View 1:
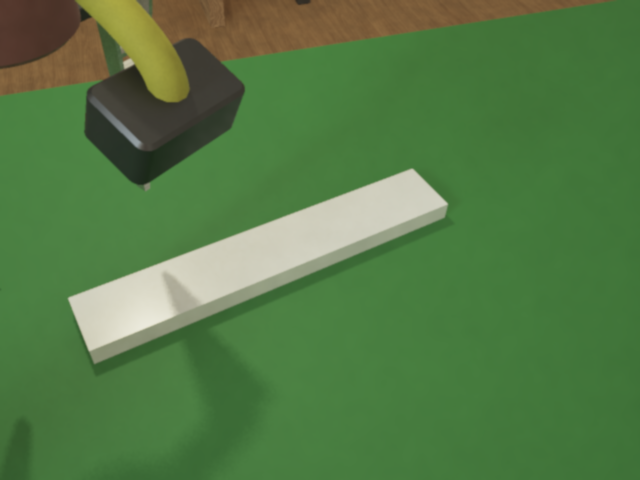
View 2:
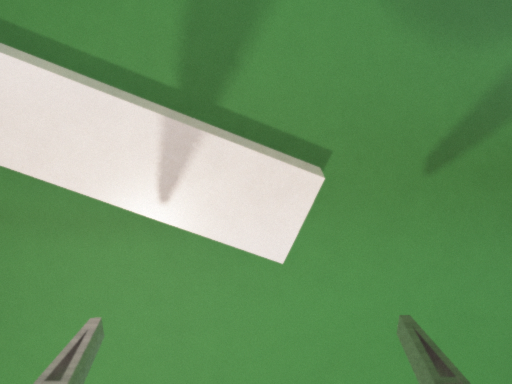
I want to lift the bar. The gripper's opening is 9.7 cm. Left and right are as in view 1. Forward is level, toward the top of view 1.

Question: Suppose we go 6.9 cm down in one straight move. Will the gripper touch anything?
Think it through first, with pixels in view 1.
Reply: Path of the gripper's tip: (74, 233) to (100, 308)
Height above the table: 6.2 cm to -0.7 cm
After 6.3 cm, a finger hits the table at (30, 361).
Answer: Yes
